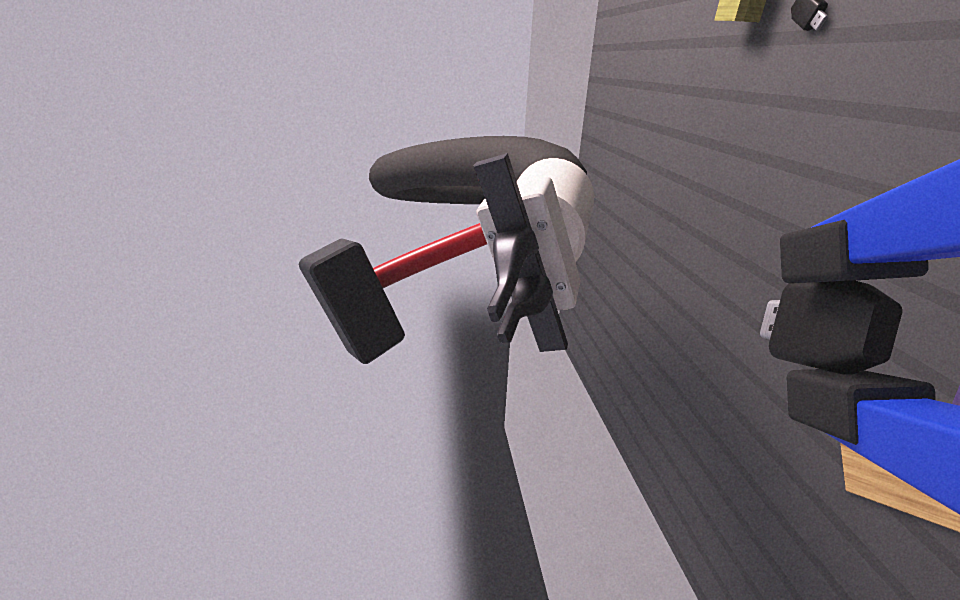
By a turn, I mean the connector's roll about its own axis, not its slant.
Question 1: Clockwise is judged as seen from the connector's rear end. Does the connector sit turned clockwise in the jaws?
Yes
